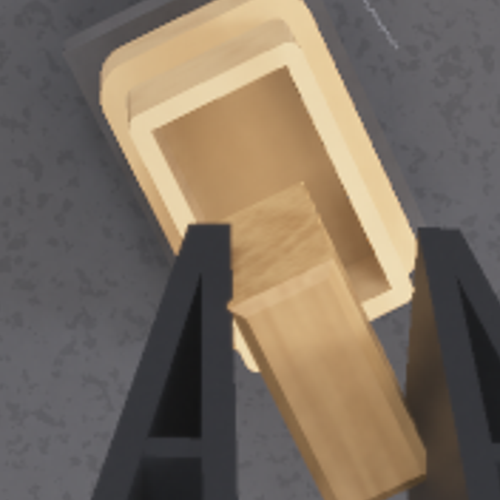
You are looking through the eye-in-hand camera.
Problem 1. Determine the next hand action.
It's lined up and straight, so slide it straight in.
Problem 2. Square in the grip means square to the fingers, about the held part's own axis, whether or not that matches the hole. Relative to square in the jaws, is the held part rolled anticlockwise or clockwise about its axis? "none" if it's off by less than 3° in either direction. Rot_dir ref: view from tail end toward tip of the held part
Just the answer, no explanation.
Anticlockwise
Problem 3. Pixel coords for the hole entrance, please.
[273, 211]
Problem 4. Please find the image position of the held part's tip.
[303, 296]
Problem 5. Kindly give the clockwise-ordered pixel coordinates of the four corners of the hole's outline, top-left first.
[150, 130], [286, 64], [392, 288], [261, 351]
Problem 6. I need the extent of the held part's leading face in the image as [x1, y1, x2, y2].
[225, 193, 378, 396]
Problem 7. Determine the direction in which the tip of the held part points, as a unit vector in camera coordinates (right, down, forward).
[-0.10, -0.35, 0.93]
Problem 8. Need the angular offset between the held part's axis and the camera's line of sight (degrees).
15°
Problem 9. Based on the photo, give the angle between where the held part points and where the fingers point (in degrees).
16°
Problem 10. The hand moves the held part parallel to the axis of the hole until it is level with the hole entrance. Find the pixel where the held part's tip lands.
[277, 218]
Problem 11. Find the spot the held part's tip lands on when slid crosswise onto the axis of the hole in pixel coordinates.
[299, 288]
